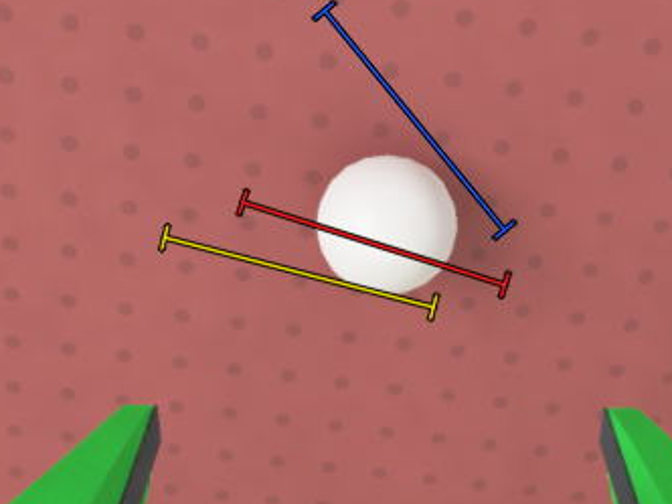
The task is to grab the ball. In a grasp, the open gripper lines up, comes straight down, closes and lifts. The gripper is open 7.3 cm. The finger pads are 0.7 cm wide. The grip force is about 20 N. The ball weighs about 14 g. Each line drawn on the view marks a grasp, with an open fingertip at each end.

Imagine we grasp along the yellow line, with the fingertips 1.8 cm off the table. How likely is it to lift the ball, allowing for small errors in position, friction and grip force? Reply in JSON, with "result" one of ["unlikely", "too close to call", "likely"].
{"result": "unlikely"}
